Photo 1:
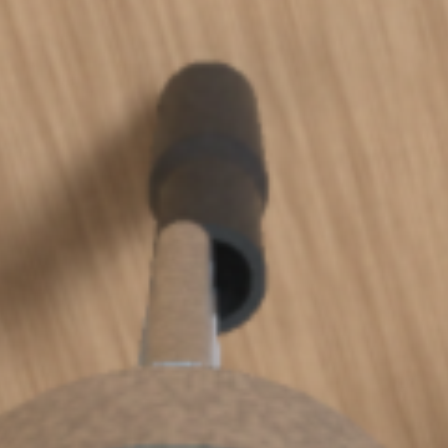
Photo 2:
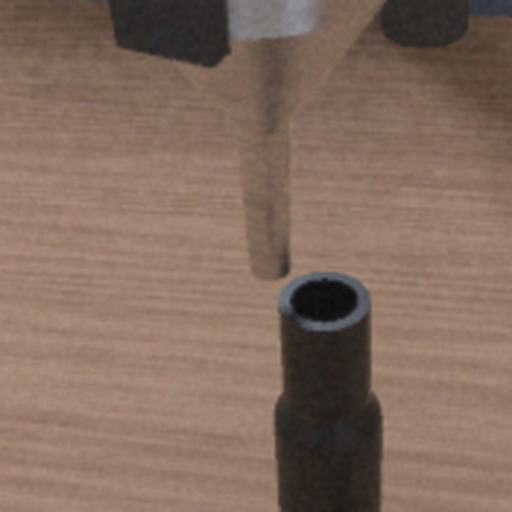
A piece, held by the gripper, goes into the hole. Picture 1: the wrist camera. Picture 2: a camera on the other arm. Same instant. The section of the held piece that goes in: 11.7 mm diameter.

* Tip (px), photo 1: (183,248)
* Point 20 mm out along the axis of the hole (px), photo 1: (209,348)
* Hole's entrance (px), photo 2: (324,300)
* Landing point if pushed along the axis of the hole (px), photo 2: (272,299)
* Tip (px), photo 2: (270,268)
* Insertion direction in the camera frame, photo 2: [0.05, 0.82, 0.56]
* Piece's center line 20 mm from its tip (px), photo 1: (180,316)
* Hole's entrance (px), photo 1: (209,280)
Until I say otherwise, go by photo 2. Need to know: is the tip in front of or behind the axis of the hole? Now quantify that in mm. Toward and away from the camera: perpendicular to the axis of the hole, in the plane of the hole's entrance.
1.0 mm behind
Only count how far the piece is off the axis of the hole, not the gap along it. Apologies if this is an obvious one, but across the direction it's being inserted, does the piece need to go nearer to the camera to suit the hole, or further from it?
nearer
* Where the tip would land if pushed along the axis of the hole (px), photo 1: (184,222)
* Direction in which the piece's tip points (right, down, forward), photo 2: [0.04, 0.82, 0.57]
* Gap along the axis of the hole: 9.0 mm
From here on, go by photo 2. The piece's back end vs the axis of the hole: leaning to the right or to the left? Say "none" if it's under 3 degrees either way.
none
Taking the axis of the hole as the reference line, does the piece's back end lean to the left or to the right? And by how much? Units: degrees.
0 degrees
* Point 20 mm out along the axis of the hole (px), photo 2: (322,229)
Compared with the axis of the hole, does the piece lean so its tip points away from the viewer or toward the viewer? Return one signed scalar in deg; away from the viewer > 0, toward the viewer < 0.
0
